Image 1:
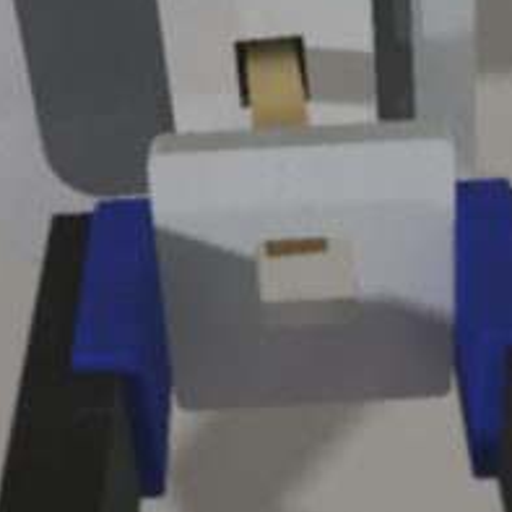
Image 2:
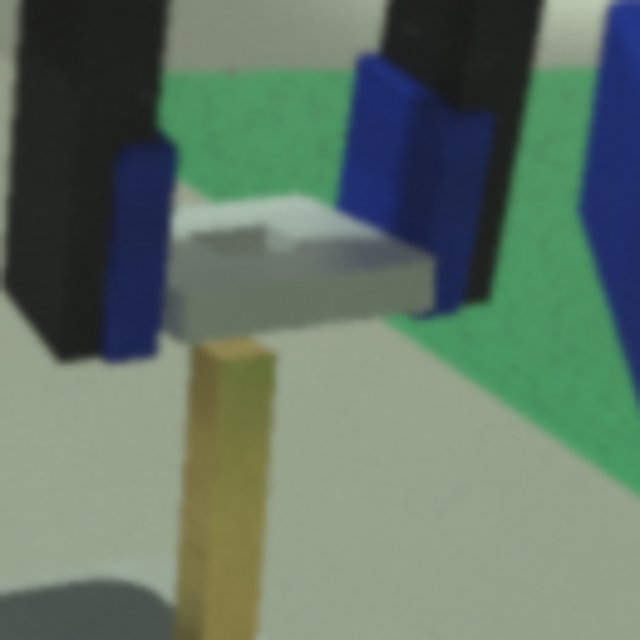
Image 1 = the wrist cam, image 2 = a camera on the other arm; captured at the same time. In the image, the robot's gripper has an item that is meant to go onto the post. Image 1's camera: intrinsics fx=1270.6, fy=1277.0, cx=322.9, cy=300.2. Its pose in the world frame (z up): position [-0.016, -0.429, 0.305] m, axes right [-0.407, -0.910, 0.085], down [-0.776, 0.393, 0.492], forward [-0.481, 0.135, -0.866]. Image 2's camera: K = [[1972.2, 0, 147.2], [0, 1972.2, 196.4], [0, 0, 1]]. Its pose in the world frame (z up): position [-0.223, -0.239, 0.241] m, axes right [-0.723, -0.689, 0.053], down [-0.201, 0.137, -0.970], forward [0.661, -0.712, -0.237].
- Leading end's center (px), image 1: [306, 258]
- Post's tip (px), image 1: [294, 226]
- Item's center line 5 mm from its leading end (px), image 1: [307, 279]
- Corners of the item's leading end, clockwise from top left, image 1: [150, 133], [448, 117], [446, 369], [179, 384]
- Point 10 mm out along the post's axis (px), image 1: [300, 266]
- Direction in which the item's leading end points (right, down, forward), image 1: [-0.04, -0.49, 0.87]
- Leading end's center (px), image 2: [246, 288]
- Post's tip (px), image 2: [233, 346]
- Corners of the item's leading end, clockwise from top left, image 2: [66, 267], [299, 238], [437, 310], [181, 347]
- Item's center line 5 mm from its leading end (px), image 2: [246, 246]
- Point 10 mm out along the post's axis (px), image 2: [239, 264]
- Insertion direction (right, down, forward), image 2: [-0.05, 0.97, 0.24]
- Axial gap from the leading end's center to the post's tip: 7 mm
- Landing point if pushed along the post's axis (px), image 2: [242, 347]
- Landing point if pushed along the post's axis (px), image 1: [302, 229]
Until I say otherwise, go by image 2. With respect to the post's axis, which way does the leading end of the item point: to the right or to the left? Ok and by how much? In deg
Right, 2°
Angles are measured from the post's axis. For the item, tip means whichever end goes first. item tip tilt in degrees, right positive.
2
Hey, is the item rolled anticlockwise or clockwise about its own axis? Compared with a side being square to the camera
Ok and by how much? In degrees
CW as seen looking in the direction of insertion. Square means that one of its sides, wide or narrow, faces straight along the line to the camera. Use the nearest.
Anticlockwise, 28°
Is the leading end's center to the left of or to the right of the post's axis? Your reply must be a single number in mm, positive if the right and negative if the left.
1
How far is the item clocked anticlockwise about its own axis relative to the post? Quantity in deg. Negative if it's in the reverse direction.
-2
